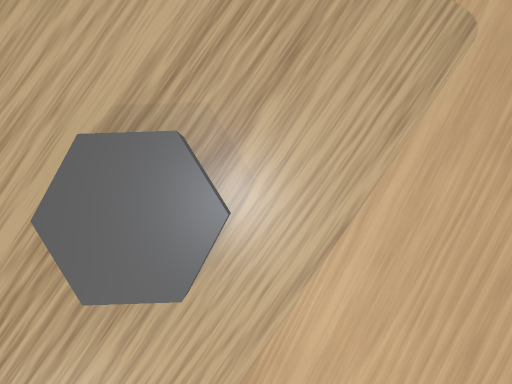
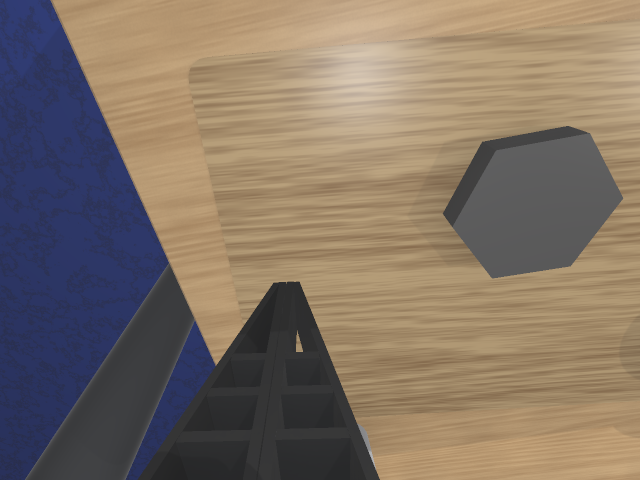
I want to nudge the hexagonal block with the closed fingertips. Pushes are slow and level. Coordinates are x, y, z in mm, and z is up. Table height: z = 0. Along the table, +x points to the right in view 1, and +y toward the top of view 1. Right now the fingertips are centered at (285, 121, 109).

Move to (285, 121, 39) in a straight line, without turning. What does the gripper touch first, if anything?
Nothing
